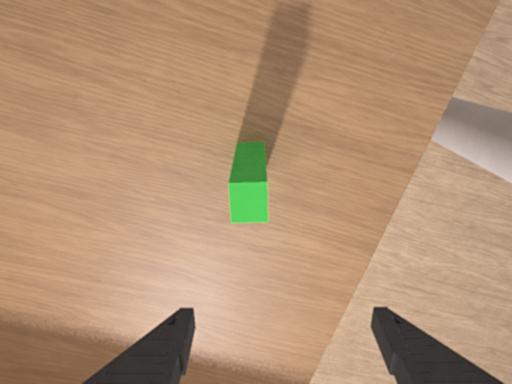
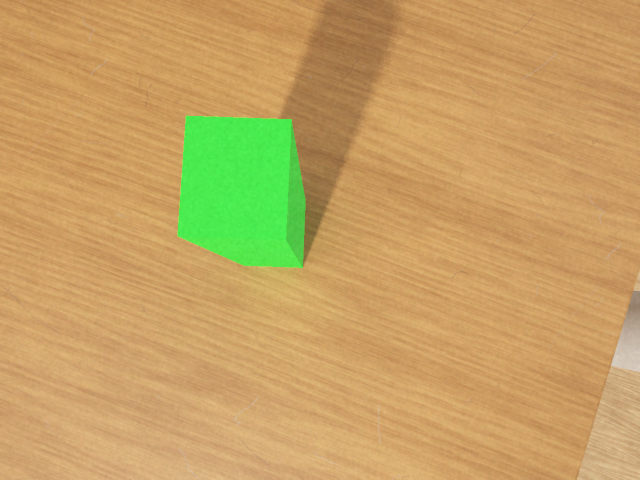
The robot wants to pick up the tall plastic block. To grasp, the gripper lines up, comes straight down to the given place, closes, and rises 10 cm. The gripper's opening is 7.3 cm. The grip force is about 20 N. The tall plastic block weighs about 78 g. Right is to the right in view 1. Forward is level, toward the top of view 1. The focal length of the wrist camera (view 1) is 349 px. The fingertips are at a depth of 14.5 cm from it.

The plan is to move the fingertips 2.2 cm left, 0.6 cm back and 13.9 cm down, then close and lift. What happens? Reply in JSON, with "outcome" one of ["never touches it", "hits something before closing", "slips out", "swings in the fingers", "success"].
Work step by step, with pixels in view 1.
Open fingertips: [195, 196] and [288, 195]
Their height above the table: 7.5 cm
Way in: clear.
The fingers overlap it by 3.2 cm from their tips.
Width at the pads: 2.7 cm
Once gripped, the pads press on it head-on.
Weight: about 78 g
Center of mass: [250, 176], 0.8 cm horizontally from the middle of where it's gripped
The pads can hold that.
Answer: {"outcome": "success"}

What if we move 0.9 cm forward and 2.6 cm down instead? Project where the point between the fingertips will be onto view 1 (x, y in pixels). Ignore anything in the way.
[279, 262]

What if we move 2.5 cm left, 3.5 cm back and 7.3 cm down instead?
[234, 278]
